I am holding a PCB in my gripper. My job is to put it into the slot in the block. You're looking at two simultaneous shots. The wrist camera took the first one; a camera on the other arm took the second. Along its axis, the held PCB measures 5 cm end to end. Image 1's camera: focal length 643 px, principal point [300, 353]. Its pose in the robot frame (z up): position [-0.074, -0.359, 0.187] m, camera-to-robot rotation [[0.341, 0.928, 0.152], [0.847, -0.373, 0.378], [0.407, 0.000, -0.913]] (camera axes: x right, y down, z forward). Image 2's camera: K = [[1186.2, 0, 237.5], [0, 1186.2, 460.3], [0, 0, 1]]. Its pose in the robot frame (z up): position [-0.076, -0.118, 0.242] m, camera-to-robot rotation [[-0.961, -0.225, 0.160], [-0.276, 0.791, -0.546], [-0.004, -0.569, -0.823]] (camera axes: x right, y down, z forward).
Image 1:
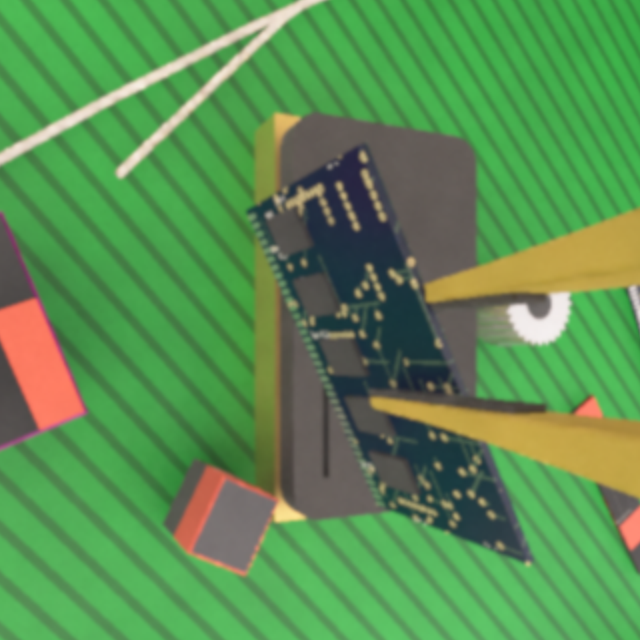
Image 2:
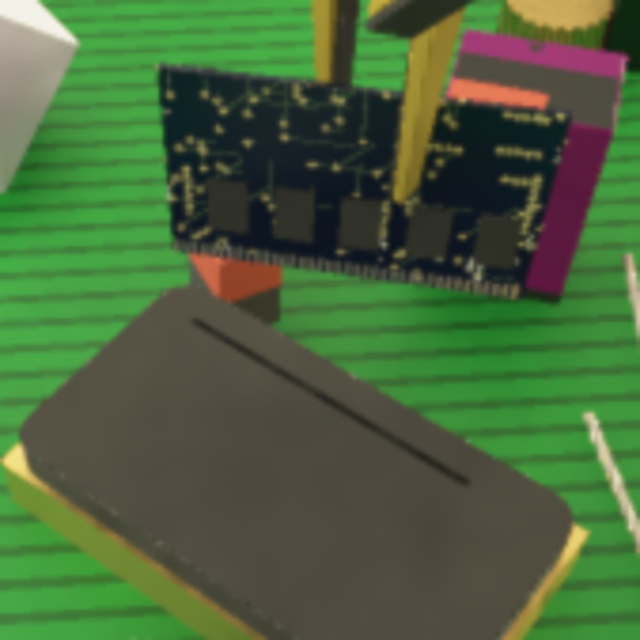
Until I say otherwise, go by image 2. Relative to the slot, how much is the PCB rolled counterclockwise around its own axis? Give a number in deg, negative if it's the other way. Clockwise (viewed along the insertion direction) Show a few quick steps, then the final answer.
Across its leading end, its midline runs from [181, 250] to [514, 296]
Matched to the slot, that would run from [213, 201] to [489, 352]
So it's rolled about 27° counterclockwise
Answer: 27

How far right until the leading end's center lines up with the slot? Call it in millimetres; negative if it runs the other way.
-2.0

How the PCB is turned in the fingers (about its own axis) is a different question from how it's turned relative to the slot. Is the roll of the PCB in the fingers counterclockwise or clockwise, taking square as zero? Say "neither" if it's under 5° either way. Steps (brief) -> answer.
Across its leading end, its midline runs from [181, 250] to [514, 296]
Square in the fingers, that would run from [213, 201] to [489, 352]
So it's rolled about 27° counterclockwise
Answer: Counterclockwise

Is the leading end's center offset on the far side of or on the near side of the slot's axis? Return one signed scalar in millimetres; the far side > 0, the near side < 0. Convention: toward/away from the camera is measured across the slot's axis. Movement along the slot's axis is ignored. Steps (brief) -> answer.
Image 2: leading end at [344, 273], slot at [323, 397]
Image 1: leading end at [317, 363], slot at [325, 338]
Let g be the gap along the axis, d the offset away from image 2's camera, and s the offset to the right in image 2
s ≈ 2.0 mm
In image 2 it looks 27.6 mm out along the axis: 0.61 g + 0.79 d = 27.6
In image 1 it looks -2.3 mm out along the axis: 0.44 g - 0.79 d - 0.42 s = -2.3
Solving: g = 24.9 mm, d = 15.7 mm
Answer: 15.7

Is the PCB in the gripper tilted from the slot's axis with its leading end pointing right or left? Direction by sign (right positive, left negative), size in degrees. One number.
1
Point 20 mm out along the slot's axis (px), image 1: [361, 337]
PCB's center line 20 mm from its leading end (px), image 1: [360, 364]
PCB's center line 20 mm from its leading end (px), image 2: [350, 206]
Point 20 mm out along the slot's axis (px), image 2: [329, 340]
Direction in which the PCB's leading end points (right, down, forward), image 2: [0.02, 0.55, 0.83]
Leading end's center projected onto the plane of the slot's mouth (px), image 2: [337, 346]
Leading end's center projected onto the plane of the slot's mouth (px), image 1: [277, 362]
